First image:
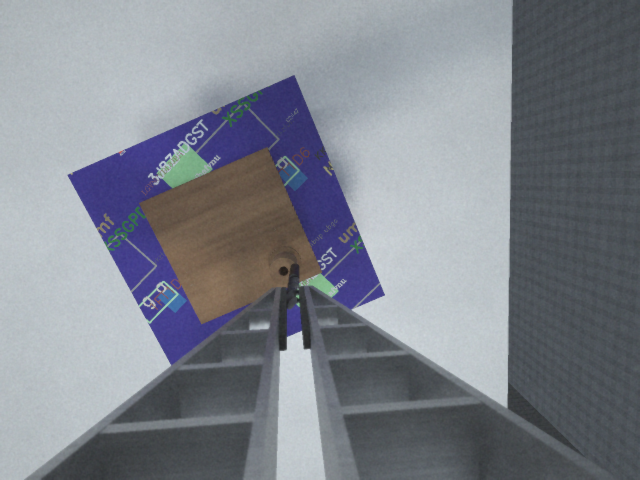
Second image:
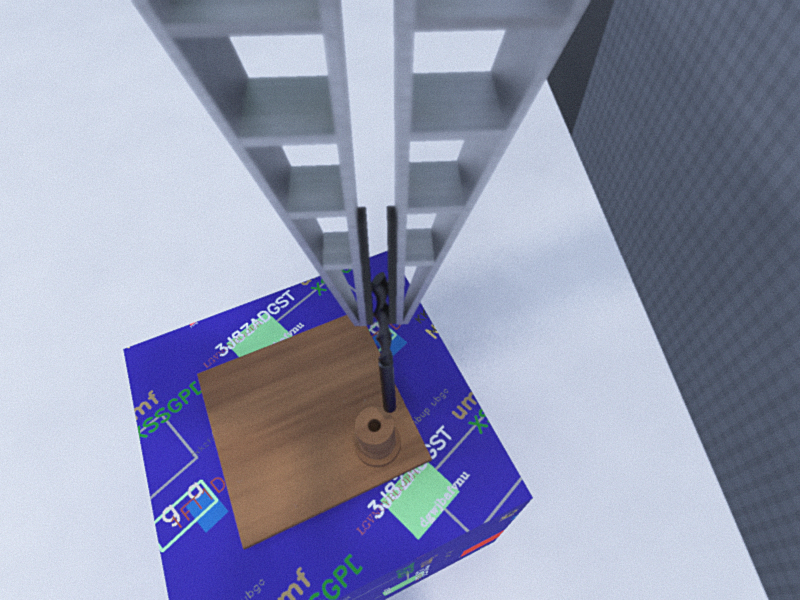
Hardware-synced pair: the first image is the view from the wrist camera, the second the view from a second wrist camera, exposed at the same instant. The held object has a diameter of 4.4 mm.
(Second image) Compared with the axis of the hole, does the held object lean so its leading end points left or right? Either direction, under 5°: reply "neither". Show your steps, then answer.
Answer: Leading end at [389, 407]
50 mm back along its center line: [382, 323]
If it were straight, that would be at [382, 336]
The difference has a component of 2.0 px right
At about 3.85 px/mm, that's 2.0 / 3.85 = 0.5 mm
Its back end leans asin(0.5 / 50) = 1° that way, so its leading end points left
Final answer: neither
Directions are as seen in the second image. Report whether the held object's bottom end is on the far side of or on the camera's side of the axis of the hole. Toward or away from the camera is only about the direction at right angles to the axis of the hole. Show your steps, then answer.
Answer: The second image: leading end at [389, 407], hole at [374, 425]
The first image: leading end at [295, 267], hole at [283, 271]
Let g be the gap along the axis, d the offset away from the second image's camera, and s the offset to the right in the second image
s ≈ 6.1 mm
In the second image it looks 4.6 mm out along the axis: 0.34 g + 0.94 d - 0.05 s = 4.6
In the first image it looks -2.5 mm out along the axis: 0.24 g - 0.92 d - 0.3 s = -2.5
Solving: g = 7.2 mm, d = 2.6 mm
Final answer: far side
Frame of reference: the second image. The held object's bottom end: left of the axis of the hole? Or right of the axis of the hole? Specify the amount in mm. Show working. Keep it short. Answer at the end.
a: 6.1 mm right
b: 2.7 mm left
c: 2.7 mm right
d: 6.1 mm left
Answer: Leading end at [389, 407], hole at [374, 425]
Gap along the axis ≈ 7.2 mm
Pushed straight in, it lands at [390, 415]
Its miss has a component of 17.6 px right
Scale that way ≈ 2.87 px/mm
Offset = 17.6 / 2.87 = 6.1 mm
Final answer: a
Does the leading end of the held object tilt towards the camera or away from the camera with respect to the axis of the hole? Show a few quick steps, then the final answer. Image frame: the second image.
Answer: If it were straight, the held object would be seen about 21° from end-on
It's seen about 26° from end-on
Its back end leans 26 - 21 = 5° away from the camera, so its leading end points towards the camera
Final answer: towards
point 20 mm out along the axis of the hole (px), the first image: [281, 282]
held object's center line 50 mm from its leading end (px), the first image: [293, 290]
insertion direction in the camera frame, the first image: [-0.05, -0.17, 0.98]
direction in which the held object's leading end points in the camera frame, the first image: [-0.05, -0.10, 0.99]
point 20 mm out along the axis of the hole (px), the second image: [370, 403]
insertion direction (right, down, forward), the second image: [0.02, 0.54, 0.84]
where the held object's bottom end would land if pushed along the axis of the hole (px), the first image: [295, 264]
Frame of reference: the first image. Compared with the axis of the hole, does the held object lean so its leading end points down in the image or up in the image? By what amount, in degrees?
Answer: down, 4°
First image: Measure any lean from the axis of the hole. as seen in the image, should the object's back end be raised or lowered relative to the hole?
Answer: it should be lowered.
